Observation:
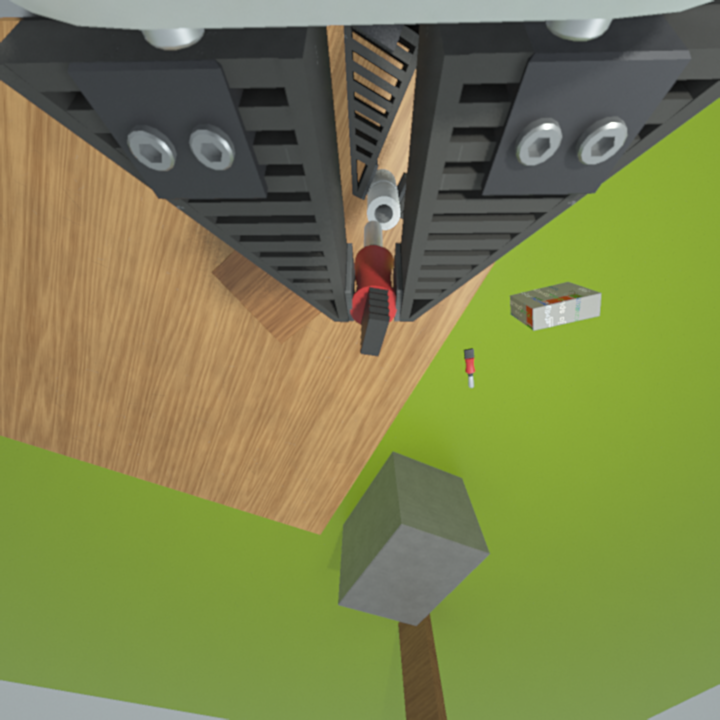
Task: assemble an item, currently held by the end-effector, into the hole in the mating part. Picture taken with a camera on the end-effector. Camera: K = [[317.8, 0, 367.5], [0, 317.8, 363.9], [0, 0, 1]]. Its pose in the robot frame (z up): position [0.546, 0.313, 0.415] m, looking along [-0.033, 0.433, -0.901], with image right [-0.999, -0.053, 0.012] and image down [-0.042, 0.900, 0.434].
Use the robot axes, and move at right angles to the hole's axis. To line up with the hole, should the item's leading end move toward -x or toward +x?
-x
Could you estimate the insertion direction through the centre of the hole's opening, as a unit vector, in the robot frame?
[0.00, -0.38, -0.93]
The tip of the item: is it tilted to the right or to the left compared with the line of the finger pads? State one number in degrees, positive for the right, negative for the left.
0
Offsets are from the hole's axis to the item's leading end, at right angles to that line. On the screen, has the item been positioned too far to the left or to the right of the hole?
It has been positioned too far to the left.
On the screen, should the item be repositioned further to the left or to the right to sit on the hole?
It should be repositioned further to the right.
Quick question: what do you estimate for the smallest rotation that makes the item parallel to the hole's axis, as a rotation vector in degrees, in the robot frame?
[0, 0, 0]
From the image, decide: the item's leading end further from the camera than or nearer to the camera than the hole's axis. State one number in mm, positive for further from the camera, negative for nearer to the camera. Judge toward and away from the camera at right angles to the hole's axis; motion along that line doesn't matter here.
-0.5
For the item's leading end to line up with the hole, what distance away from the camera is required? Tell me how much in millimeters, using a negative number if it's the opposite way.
+0.5
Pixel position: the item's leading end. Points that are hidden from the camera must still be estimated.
(373, 229)
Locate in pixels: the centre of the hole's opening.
(383, 213)
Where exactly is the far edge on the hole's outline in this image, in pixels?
(383, 223)
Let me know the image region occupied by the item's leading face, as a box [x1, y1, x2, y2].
[364, 219, 382, 237]
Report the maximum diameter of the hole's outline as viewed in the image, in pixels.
20 px
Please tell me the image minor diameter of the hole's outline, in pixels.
19 px
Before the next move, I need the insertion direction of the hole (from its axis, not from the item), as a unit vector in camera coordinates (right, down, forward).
[0.01, -0.74, 0.67]
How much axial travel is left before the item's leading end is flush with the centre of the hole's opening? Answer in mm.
14.3 mm
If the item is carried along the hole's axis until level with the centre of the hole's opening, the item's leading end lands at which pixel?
(373, 213)
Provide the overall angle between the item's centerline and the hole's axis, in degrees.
0°
